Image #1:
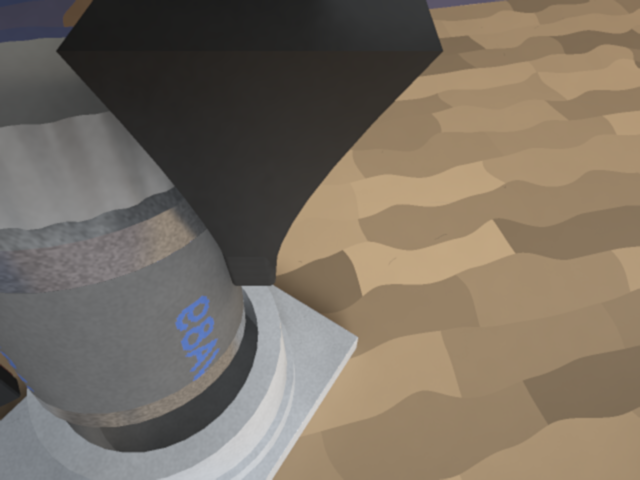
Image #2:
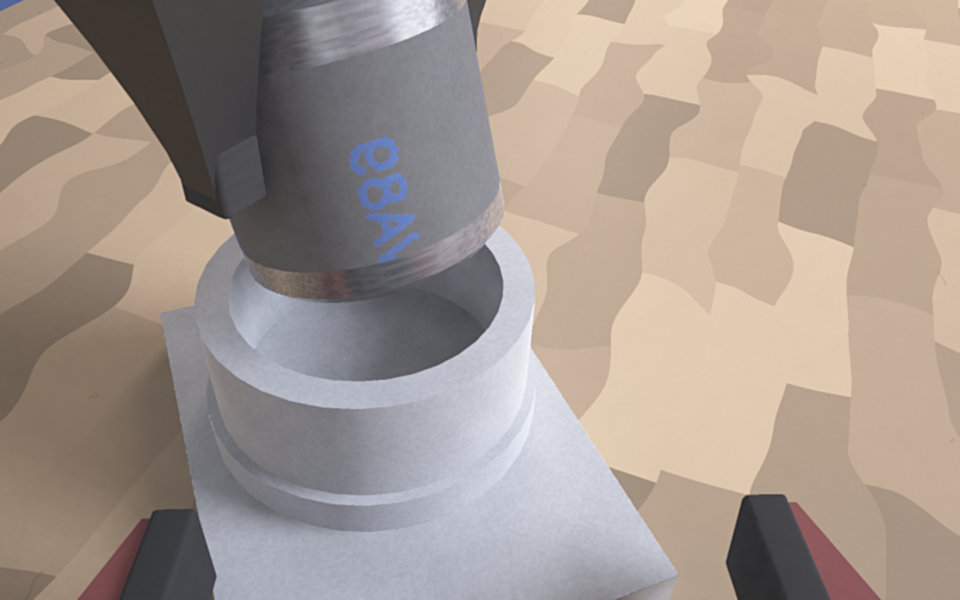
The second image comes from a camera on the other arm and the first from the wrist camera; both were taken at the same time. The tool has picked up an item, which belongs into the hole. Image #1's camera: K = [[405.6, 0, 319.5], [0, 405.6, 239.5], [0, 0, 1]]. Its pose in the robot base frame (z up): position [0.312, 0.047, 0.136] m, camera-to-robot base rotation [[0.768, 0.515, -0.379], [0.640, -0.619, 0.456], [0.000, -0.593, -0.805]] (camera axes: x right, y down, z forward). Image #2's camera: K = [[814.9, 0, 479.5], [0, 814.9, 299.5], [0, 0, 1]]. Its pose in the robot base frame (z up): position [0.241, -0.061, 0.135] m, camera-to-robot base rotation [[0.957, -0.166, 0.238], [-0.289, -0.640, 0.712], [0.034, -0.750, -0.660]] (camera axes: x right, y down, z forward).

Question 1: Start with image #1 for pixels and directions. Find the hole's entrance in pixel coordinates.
[159, 342]
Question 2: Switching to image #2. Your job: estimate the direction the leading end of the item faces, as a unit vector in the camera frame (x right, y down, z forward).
[0.18, 0.84, 0.52]
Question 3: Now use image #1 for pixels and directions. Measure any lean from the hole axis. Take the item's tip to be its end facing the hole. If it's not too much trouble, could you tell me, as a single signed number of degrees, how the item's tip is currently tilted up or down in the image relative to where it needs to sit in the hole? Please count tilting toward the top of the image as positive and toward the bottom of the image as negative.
-16°
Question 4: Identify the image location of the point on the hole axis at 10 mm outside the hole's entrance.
[145, 325]
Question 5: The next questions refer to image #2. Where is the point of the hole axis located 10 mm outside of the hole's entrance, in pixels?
[364, 237]
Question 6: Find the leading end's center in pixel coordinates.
[379, 238]
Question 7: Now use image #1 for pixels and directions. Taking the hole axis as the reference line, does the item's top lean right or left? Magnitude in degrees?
right, 1°
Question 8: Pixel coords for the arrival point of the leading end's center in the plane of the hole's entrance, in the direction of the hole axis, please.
[160, 352]
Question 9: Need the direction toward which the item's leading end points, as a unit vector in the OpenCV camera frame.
[-0.02, 0.79, 0.62]
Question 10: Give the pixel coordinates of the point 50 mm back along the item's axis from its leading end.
[62, 116]
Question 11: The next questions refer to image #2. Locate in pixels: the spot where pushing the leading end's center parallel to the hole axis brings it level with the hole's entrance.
[382, 284]
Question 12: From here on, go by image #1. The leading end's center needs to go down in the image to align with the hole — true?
no
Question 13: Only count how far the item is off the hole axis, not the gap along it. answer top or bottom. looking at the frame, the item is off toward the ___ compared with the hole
bottom
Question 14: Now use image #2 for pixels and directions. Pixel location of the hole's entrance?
[368, 281]
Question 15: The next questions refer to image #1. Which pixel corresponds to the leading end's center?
[146, 335]
